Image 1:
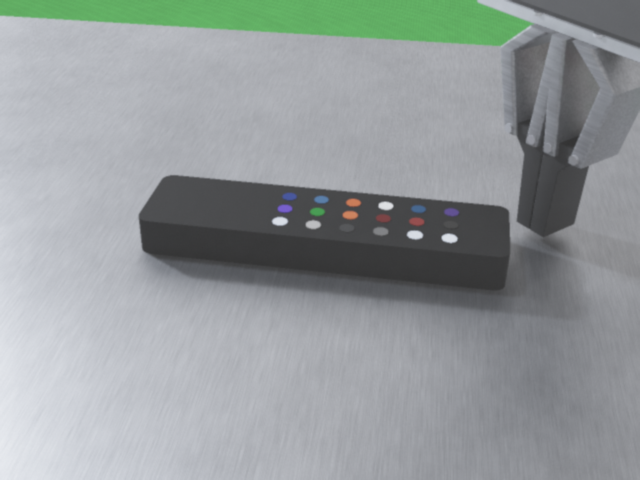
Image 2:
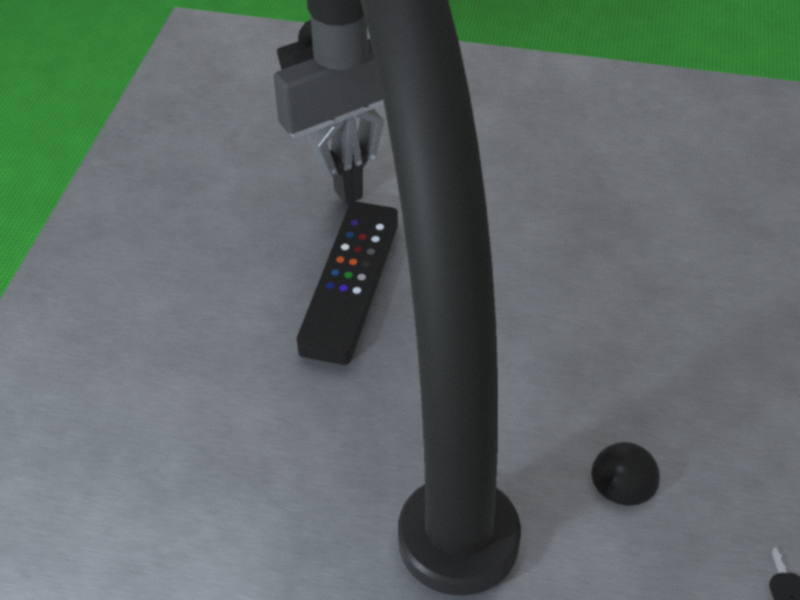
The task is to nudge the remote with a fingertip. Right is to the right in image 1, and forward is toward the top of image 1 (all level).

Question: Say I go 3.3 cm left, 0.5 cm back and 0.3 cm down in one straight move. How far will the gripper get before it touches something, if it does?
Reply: About 1.3 cm
